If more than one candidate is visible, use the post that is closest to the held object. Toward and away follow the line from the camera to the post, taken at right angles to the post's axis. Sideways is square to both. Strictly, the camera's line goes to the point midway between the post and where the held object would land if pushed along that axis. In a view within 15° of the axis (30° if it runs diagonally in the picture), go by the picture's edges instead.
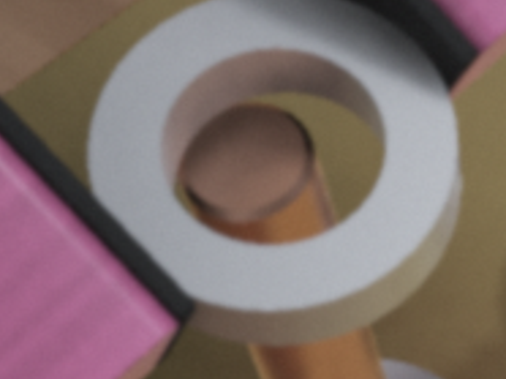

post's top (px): (244, 156)
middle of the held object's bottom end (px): (283, 187)
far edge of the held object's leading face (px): (232, 42)
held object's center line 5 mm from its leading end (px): (274, 149)
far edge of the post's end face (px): (227, 108)
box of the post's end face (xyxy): [183, 104, 305, 209]
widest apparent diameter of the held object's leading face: 356 px
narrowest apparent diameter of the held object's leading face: 310 px
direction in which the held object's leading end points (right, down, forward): [-0.06, 0.34, 0.94]
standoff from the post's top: 1 mm
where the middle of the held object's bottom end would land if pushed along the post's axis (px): (286, 195)
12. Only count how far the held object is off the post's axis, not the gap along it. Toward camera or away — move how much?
4 mm away from the camera.
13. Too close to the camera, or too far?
Too close.
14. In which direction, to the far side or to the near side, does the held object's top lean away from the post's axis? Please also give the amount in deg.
3° to the near side
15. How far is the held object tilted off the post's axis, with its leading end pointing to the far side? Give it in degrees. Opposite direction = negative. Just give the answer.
3
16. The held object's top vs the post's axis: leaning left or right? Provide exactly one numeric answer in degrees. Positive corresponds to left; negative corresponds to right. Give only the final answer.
-3
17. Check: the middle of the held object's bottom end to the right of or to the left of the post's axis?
right
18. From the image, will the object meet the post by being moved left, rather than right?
Yes
